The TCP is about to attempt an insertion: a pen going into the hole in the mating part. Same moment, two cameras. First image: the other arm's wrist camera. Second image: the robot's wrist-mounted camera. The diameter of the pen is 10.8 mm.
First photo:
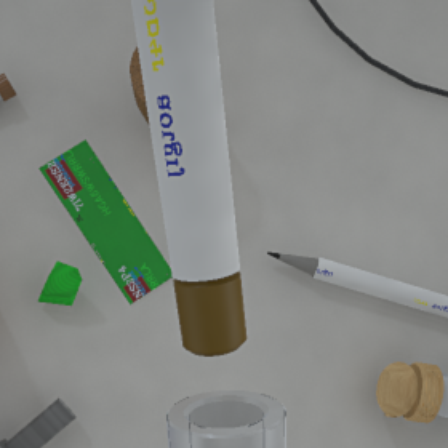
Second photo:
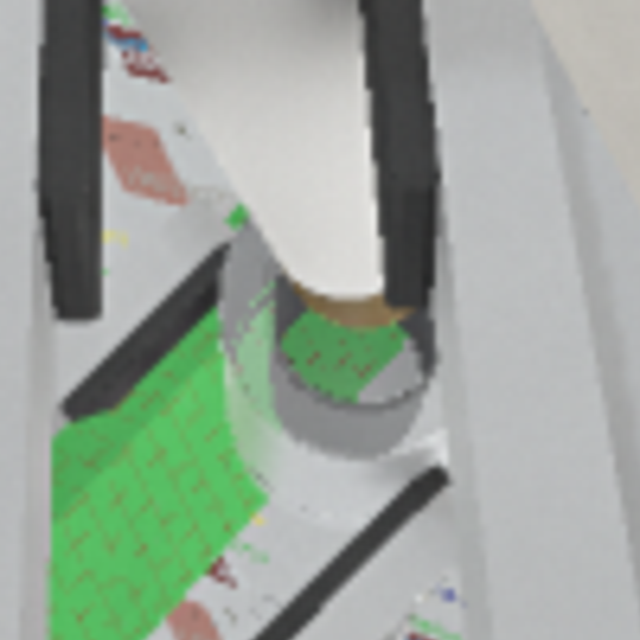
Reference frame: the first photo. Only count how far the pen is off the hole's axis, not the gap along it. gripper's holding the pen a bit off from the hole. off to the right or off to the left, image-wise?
to the left

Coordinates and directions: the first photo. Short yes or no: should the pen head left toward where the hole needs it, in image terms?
No

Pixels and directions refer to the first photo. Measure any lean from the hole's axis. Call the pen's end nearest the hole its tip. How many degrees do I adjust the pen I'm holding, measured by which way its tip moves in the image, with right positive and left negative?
-4.3°

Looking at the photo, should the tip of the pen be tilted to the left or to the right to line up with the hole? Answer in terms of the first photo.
To the left.

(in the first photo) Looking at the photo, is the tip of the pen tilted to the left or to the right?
To the right.

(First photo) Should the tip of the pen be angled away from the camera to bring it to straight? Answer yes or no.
no

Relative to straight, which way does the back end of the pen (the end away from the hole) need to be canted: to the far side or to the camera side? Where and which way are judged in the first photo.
Far side

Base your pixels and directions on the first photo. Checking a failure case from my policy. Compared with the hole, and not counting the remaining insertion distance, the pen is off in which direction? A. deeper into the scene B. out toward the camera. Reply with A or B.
A

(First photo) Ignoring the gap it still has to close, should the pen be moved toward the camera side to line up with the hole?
Yes

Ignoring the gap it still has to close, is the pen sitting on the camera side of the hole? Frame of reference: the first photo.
No
